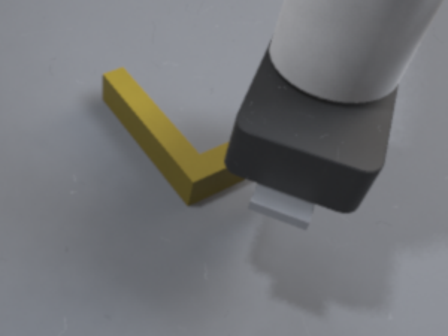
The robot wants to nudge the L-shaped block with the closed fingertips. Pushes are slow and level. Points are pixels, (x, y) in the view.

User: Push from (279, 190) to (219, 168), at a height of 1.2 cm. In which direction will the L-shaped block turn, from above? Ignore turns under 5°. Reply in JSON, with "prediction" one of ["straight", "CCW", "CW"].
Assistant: {"prediction": "straight"}
